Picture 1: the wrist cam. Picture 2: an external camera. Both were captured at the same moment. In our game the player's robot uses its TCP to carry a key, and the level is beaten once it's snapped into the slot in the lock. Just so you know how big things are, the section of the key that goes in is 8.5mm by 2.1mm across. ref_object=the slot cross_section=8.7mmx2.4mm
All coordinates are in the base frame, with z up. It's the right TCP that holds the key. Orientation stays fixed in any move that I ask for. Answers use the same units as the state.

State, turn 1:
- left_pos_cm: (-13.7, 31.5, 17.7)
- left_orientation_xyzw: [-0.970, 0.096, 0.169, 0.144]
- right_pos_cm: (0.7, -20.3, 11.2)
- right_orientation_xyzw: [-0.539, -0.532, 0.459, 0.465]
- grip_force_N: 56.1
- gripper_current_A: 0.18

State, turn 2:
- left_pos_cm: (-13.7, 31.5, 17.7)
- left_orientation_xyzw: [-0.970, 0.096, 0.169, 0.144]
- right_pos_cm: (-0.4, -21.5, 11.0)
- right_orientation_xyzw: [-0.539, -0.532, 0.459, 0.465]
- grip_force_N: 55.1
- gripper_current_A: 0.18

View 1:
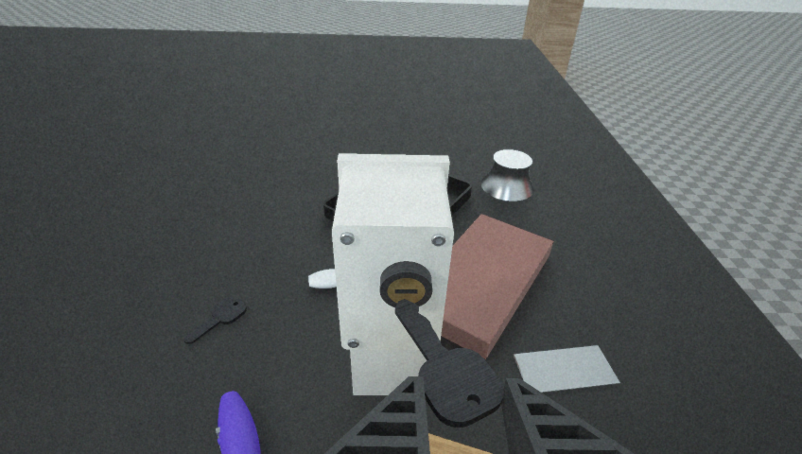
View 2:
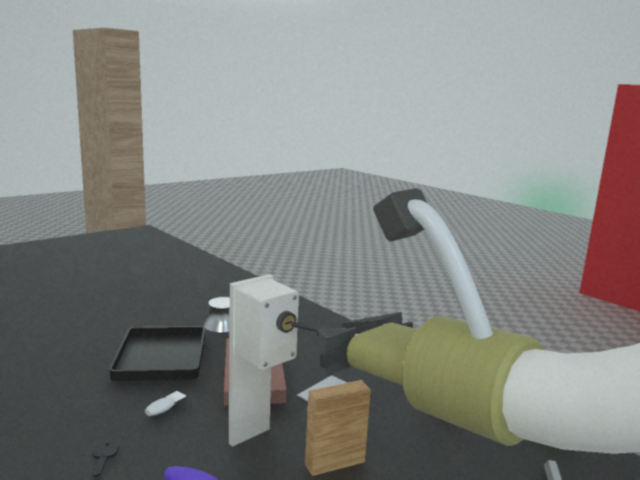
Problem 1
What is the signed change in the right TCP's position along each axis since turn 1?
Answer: (-1.1, -1.2, -0.2)
